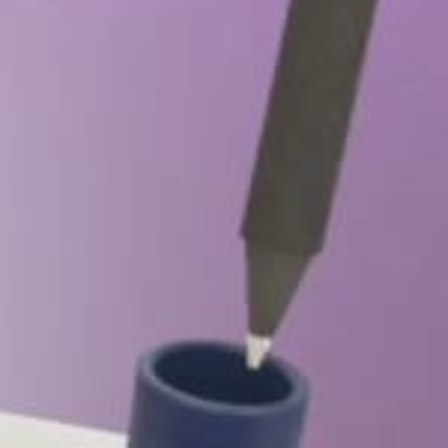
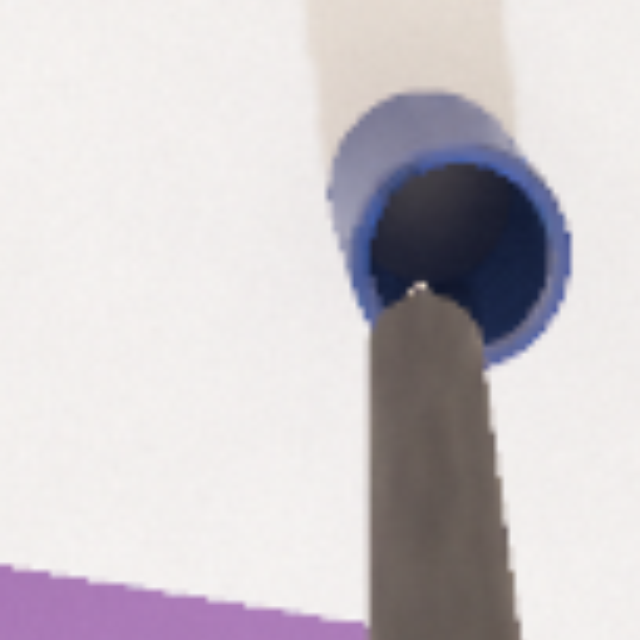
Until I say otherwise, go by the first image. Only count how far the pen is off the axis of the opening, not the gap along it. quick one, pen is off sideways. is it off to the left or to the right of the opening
to the right
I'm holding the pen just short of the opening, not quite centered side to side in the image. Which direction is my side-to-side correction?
Leftward.
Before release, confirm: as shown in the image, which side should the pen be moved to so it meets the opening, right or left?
Left
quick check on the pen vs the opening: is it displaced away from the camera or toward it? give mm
away from the camera, 2.7 mm
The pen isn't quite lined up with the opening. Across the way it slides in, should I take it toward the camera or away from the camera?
toward
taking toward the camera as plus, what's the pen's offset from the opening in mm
-2.7 mm
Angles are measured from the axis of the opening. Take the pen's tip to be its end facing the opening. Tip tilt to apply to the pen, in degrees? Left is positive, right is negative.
-3.4°
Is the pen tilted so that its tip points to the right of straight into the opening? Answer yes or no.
no
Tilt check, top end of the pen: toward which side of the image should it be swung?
Left
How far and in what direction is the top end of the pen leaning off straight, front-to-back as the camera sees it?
7.1° away from the camera
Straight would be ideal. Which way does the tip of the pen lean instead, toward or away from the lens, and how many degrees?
Toward the lens, 7.1°
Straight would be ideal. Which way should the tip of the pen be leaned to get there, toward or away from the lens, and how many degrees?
Away from the lens, 7.1°
